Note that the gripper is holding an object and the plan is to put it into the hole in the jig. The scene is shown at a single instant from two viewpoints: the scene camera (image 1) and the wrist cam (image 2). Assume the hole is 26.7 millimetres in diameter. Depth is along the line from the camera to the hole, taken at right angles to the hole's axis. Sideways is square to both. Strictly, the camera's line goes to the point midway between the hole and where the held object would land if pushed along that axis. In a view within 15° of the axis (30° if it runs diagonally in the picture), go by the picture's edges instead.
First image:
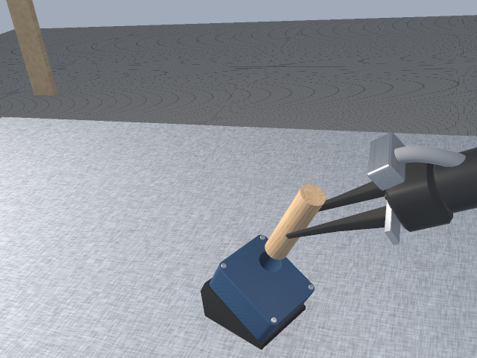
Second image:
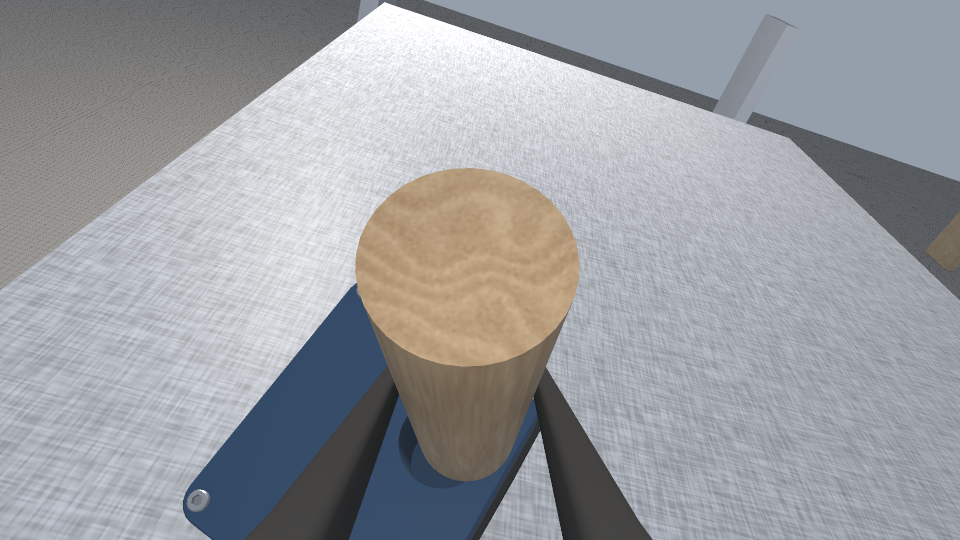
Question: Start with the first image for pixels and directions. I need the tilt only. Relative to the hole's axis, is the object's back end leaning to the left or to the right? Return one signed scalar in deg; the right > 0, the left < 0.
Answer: 0
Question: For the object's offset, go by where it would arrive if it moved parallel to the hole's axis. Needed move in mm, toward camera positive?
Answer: 6.7 mm
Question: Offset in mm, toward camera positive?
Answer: -6.7 mm
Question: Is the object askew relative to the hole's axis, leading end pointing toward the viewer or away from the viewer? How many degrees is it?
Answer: 1° toward
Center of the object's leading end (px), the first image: (276, 249)
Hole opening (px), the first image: (270, 261)
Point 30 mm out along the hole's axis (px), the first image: (279, 247)
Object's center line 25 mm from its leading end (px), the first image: (284, 237)
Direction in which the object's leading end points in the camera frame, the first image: [-0.30, 0.62, 0.72]
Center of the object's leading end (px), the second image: (466, 430)
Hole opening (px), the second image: (443, 440)
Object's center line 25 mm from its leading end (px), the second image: (466, 408)
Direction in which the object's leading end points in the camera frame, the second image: [-0.03, 0.45, 0.89]
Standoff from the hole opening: 14.8 mm
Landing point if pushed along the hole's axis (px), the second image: (467, 441)
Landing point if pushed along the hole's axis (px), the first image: (271, 256)
